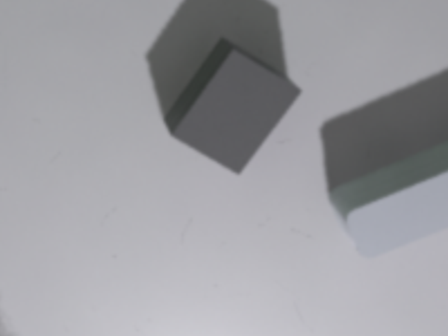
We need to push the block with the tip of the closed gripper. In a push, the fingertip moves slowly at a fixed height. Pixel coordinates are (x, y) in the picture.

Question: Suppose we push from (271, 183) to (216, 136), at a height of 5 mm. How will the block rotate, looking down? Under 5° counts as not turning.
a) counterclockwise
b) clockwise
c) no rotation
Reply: b
